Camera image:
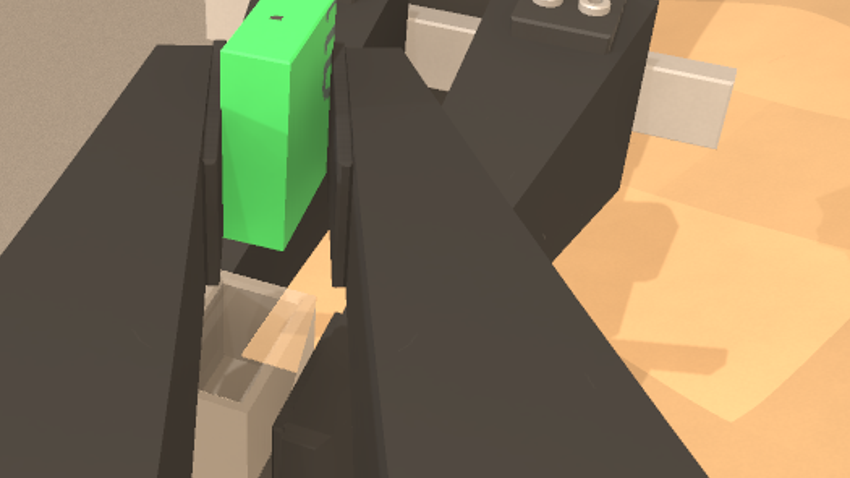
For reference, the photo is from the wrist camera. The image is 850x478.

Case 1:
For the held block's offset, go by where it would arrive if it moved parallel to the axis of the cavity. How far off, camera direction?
3.9 mm too close to the camera.

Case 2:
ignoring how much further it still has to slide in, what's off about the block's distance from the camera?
it's too close

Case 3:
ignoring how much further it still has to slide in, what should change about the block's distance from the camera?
make it farther

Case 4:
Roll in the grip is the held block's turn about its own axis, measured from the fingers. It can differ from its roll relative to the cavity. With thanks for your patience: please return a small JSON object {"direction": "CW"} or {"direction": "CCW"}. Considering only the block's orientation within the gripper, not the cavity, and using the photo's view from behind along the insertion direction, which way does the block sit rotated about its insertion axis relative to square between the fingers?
{"direction": "CW"}

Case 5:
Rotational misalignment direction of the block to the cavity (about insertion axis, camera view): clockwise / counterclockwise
counterclockwise

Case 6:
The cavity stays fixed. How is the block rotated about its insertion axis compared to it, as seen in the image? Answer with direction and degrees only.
counterclockwise 4 degrees

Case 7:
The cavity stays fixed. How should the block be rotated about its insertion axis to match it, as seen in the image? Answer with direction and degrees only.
clockwise 4 degrees

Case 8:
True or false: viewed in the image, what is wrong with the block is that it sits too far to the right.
True

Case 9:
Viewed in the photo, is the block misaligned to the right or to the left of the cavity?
Right
